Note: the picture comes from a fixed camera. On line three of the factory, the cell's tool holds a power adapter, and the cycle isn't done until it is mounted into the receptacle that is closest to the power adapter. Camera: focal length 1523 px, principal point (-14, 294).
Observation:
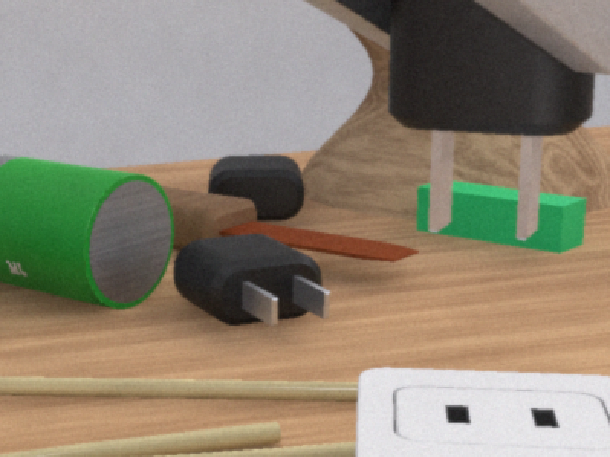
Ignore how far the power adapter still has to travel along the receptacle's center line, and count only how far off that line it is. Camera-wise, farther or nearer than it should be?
Nearer
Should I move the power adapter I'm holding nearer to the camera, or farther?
I should move it farther.
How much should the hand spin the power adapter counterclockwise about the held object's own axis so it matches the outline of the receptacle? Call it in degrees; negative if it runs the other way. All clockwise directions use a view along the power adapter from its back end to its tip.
18.3
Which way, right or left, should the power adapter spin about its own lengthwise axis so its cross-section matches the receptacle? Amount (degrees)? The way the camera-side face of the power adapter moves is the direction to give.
right, 18.3°
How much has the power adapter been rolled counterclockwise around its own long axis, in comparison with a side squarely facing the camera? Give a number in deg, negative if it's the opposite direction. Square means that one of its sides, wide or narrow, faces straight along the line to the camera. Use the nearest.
-14.2
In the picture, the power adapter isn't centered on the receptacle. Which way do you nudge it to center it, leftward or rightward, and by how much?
Rightward, 3.9 mm
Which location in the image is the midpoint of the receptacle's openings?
(500, 415)
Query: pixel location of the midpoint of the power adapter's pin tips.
(482, 232)
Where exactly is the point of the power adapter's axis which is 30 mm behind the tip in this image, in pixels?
(492, 27)
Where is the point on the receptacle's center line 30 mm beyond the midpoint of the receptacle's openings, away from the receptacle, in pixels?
(510, 226)
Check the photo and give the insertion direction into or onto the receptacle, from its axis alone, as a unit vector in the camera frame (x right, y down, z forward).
[0.04, 0.96, 0.27]
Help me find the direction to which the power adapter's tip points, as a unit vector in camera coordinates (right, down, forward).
[0.04, 0.96, 0.27]
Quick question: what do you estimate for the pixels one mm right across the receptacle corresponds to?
6.9
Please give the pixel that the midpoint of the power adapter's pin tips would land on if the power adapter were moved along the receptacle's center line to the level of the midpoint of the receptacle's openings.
(473, 420)
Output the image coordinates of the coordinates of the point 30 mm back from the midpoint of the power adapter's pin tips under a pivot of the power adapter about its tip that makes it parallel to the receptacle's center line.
(492, 27)
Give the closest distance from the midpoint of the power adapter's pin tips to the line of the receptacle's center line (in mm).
4.9 mm
